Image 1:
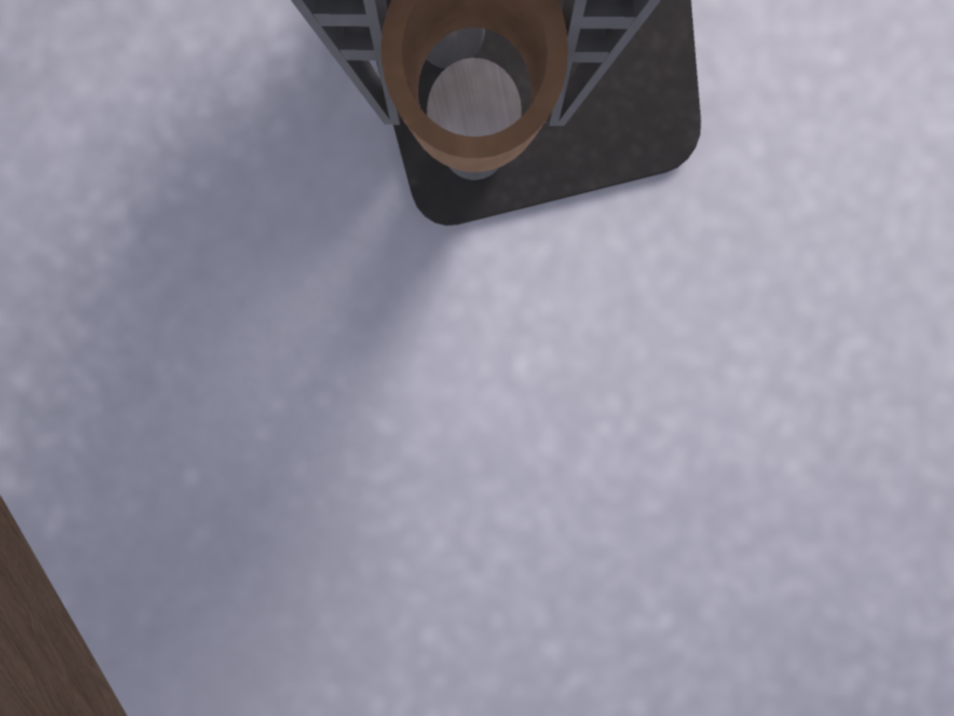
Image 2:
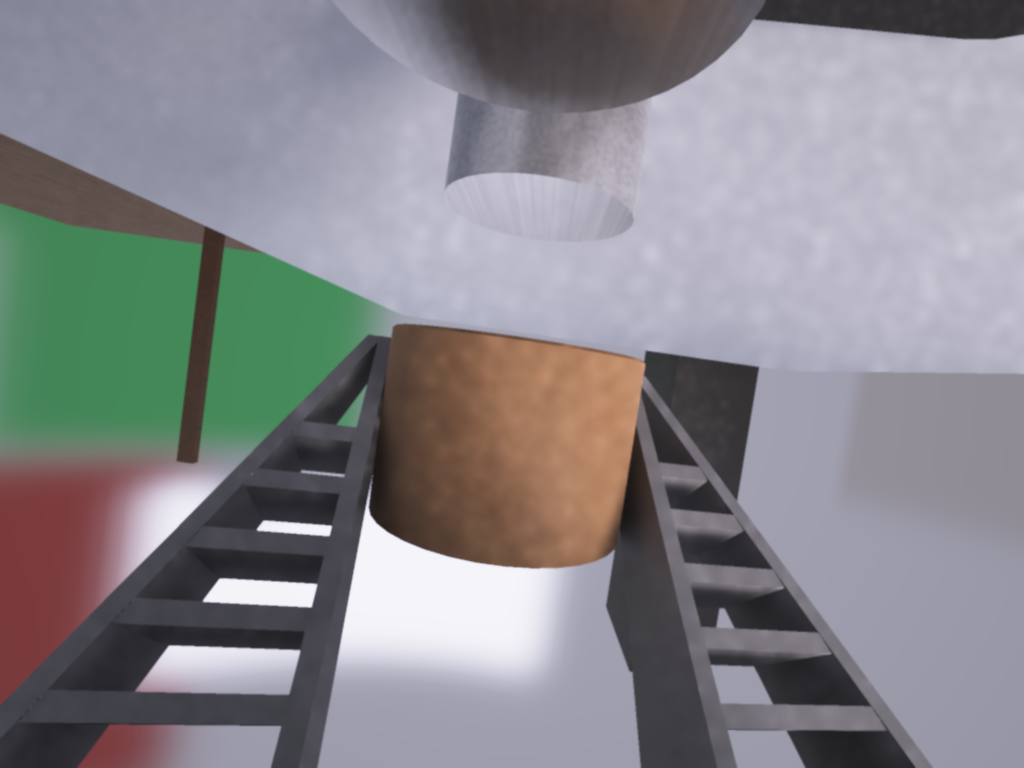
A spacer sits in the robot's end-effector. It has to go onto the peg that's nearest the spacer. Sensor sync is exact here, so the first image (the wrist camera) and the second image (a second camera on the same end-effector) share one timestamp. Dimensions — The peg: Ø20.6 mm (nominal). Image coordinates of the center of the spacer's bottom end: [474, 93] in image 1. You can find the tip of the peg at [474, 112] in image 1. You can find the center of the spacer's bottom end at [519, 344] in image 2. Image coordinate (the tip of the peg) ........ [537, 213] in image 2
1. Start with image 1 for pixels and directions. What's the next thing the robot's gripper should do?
It's lined up and straight, so guide it straight on.
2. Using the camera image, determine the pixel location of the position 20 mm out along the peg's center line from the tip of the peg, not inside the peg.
[474, 84]
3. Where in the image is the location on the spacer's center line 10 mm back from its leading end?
[474, 76]
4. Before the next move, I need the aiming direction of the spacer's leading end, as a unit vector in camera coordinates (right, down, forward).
[-0.01, -0.29, 0.96]
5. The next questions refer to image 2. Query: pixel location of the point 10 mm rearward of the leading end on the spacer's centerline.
[506, 433]
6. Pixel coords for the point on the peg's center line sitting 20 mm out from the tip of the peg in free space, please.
[511, 394]
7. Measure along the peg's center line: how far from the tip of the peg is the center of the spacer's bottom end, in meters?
0.0144 m
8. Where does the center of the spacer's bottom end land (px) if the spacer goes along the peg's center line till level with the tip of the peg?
[538, 213]
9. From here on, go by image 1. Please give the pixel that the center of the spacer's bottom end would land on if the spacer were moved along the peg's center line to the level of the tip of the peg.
[474, 112]
